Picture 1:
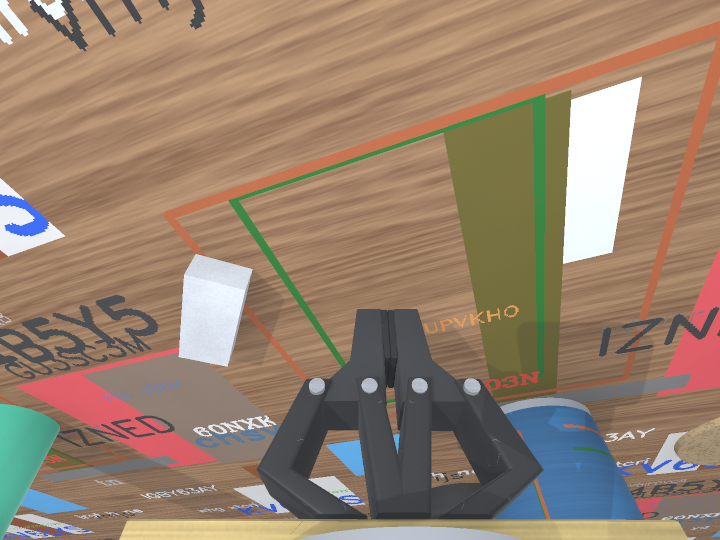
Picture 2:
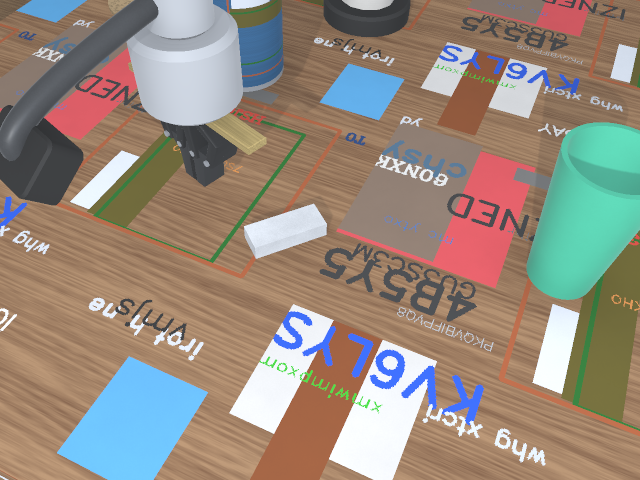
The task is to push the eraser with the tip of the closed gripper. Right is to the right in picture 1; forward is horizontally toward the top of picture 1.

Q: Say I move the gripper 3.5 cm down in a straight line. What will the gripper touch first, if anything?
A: The table
